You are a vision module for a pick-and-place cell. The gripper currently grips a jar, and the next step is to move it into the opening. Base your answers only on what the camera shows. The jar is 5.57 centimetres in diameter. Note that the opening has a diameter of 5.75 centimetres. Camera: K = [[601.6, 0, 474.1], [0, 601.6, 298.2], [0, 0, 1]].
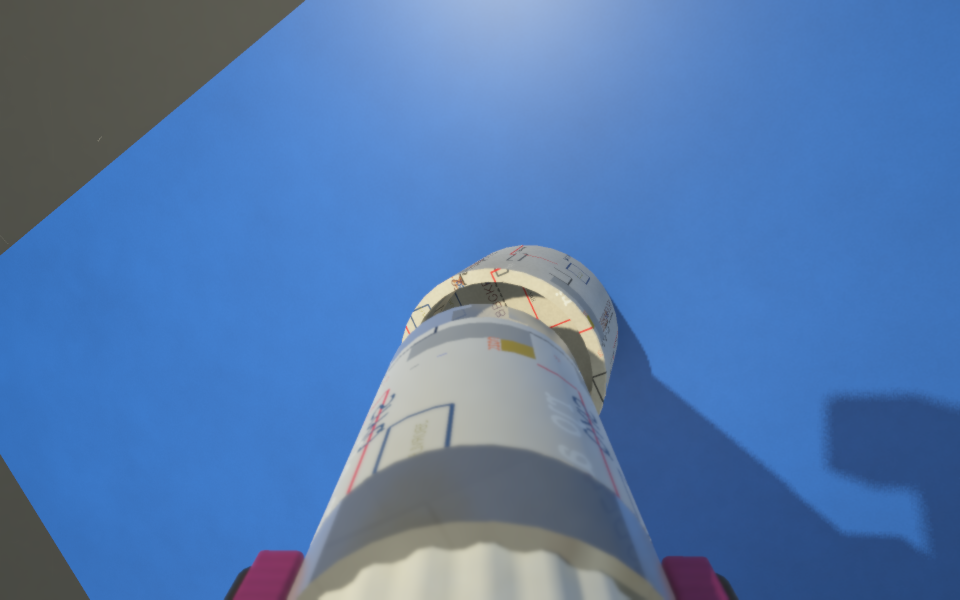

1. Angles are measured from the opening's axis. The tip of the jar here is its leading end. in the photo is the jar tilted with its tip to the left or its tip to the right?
left

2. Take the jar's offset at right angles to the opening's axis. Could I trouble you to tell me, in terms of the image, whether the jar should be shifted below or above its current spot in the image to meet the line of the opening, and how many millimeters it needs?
Above, 1 mm

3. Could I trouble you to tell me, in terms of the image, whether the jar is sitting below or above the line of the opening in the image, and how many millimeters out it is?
Below, 1 mm
